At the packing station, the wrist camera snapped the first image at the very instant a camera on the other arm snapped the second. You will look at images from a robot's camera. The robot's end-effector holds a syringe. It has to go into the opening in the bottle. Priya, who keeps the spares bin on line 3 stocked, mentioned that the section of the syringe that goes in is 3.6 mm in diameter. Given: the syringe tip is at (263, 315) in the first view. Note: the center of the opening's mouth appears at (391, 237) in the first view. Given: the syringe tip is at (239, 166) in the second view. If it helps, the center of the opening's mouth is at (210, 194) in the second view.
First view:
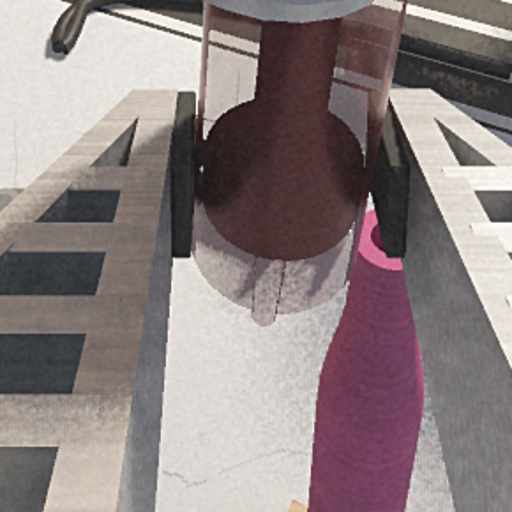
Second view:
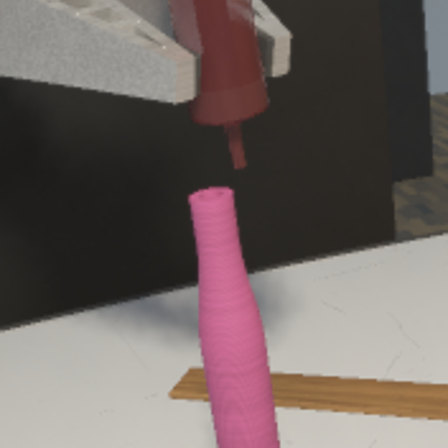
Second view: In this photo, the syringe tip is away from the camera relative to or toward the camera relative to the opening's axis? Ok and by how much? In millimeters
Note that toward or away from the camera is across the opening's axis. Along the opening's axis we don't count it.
18 mm away

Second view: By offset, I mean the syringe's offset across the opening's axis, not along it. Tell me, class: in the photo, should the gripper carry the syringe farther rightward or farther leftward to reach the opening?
It should carry it farther leftward.

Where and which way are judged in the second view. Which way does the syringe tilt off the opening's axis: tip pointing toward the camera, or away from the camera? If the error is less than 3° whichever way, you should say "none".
none

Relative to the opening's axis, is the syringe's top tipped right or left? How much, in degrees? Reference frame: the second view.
2.9° left

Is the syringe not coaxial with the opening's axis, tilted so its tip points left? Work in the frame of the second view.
no
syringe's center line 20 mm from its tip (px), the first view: (278, 199)
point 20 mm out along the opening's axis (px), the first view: (406, 123)
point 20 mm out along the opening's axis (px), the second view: (198, 106)
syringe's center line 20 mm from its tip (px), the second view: (225, 85)
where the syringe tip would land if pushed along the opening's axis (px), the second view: (240, 167)
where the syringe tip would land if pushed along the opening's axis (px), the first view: (263, 316)
